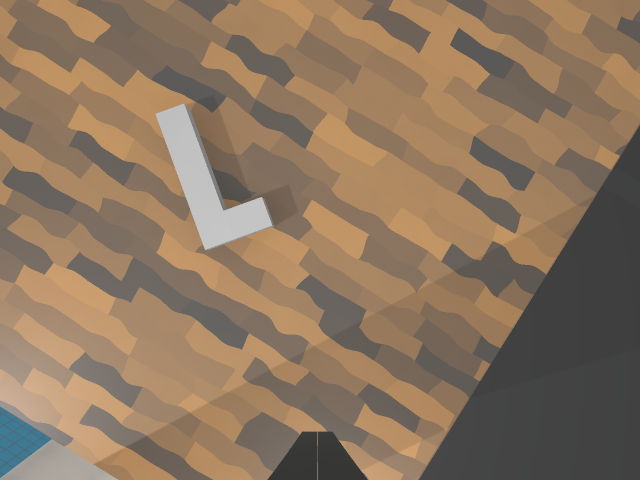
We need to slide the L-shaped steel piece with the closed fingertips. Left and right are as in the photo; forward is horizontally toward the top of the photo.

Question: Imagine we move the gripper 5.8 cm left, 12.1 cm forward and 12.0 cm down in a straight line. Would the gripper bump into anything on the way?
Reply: No
